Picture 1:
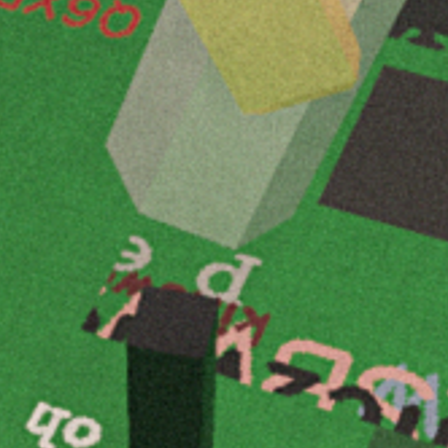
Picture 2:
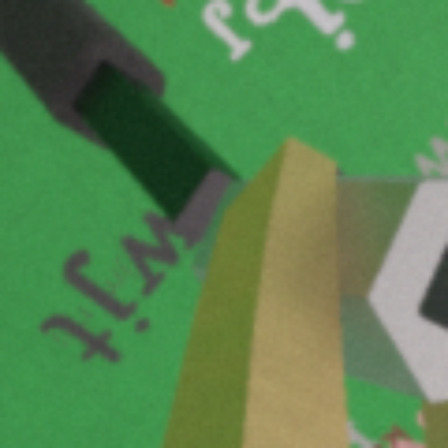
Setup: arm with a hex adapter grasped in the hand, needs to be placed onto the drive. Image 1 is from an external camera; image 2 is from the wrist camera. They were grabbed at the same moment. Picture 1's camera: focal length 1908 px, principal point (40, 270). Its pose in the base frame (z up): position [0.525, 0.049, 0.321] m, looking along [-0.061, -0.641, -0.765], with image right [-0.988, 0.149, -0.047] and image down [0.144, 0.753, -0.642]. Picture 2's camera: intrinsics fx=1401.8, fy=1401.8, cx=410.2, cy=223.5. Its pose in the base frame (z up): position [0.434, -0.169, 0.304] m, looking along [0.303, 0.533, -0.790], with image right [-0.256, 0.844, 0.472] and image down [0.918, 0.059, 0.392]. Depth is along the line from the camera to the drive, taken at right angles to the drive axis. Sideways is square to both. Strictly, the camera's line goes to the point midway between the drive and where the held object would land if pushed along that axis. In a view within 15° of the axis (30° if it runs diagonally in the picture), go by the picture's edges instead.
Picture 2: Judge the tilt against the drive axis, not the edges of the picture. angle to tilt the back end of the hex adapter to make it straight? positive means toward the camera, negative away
-17°
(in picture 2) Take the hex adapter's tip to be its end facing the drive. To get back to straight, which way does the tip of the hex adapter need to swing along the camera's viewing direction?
Toward the camera
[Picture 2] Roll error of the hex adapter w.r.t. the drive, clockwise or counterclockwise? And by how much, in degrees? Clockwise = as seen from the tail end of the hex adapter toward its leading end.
counterclockwise, 2 degrees
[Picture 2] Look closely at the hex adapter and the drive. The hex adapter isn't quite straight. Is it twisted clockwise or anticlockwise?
anticlockwise
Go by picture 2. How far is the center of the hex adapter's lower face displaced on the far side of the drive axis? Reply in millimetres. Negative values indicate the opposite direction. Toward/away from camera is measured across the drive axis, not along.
-3.3
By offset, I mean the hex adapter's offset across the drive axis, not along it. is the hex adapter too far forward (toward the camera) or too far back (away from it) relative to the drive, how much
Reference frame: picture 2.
too far forward, 3.3 mm
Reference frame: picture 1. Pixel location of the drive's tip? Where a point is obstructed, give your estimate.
(172, 321)
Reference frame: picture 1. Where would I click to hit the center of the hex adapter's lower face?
(198, 182)
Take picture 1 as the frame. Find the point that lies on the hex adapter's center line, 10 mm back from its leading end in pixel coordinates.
(230, 113)
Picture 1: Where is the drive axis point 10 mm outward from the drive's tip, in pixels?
(173, 267)
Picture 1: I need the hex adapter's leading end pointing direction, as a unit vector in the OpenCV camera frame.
[-0.30, 0.72, 0.63]
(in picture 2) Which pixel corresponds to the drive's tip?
(219, 212)
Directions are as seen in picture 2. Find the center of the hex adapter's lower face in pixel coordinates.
(277, 258)
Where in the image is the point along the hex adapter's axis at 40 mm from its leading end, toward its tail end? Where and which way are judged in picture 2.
(433, 280)
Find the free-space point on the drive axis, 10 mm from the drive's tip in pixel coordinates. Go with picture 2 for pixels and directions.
(248, 242)
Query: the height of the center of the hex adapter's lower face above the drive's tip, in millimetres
22.0 mm
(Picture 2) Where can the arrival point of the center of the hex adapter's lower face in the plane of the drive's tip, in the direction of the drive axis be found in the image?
(212, 190)
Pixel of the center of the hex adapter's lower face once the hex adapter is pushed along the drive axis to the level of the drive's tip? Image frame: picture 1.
(195, 305)
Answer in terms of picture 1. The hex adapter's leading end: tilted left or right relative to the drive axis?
left
